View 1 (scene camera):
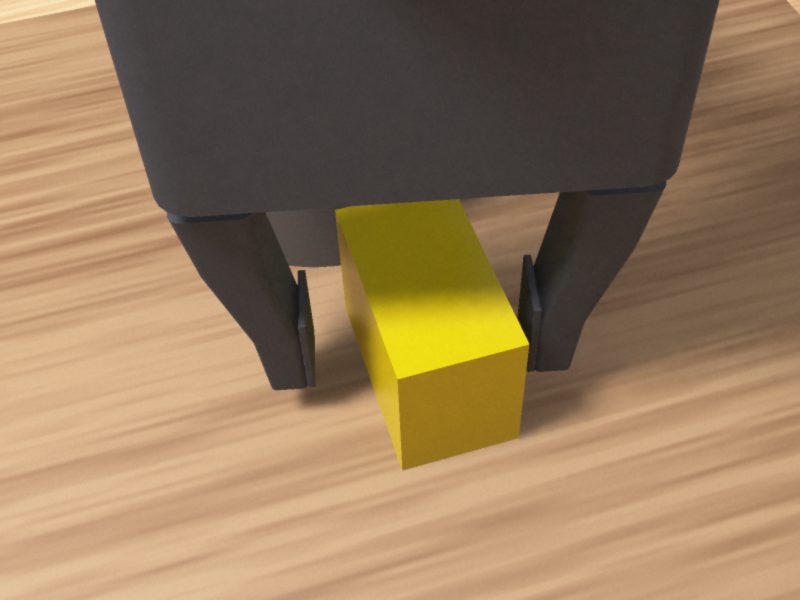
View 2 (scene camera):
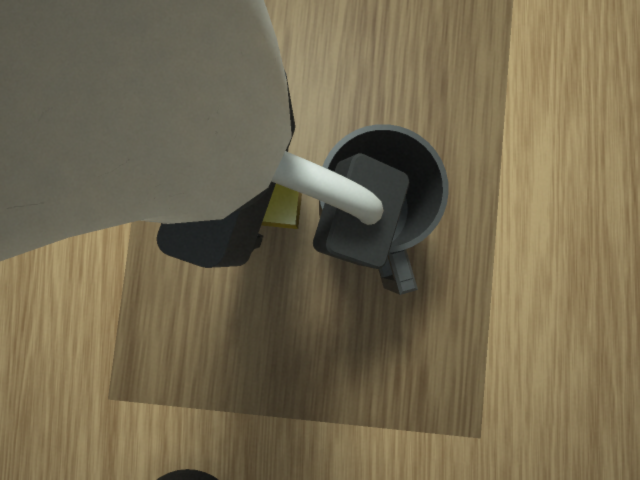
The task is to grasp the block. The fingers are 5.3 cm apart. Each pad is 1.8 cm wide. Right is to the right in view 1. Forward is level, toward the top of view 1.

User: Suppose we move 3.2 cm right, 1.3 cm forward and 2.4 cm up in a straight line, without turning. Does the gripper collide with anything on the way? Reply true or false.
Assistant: true
